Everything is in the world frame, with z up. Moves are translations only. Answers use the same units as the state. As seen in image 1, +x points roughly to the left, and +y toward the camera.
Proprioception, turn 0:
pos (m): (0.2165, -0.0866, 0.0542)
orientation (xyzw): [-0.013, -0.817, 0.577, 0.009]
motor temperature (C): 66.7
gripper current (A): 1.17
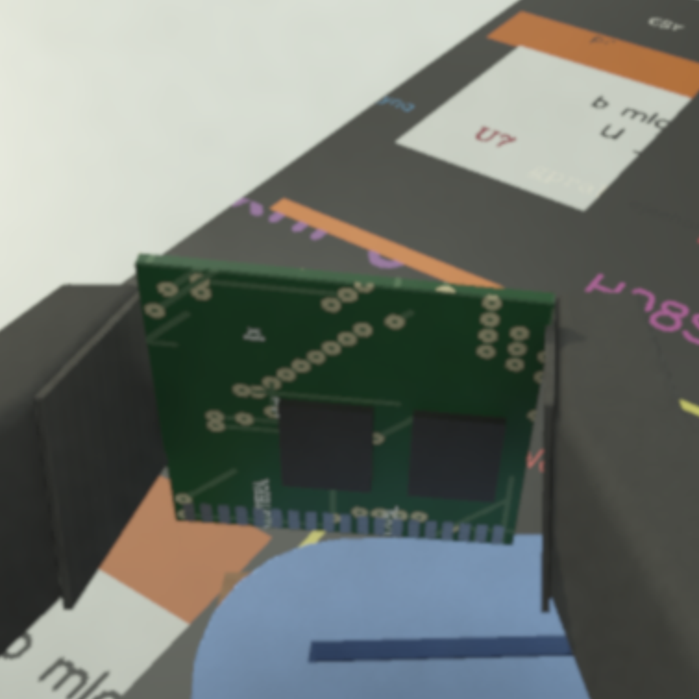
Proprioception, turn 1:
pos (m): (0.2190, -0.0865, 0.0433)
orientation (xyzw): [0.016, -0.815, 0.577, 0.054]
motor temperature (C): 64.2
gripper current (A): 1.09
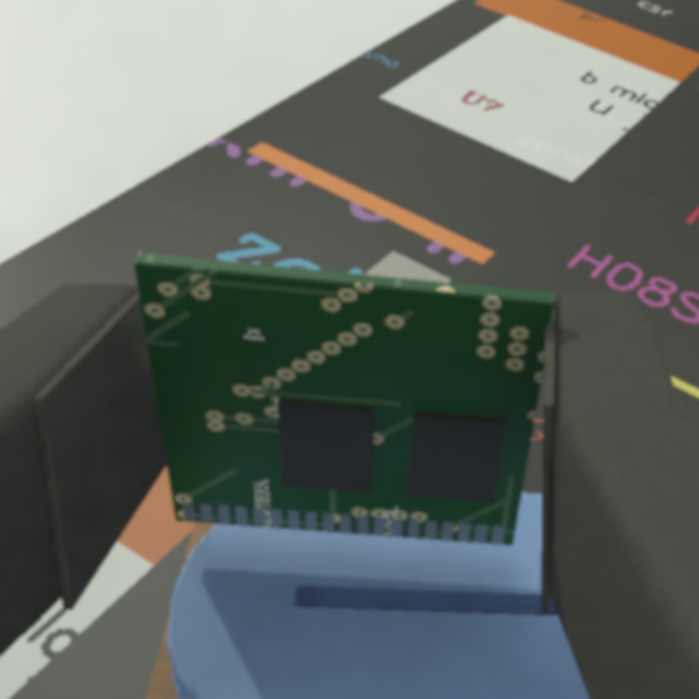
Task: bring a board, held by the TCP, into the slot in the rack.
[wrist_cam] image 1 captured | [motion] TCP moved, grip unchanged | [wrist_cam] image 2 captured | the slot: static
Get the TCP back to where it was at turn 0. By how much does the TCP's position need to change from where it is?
(-0.0025, -0.0001, 0.0109)
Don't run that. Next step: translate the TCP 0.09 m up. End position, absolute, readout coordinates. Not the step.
(0.2190, -0.0865, 0.1333)
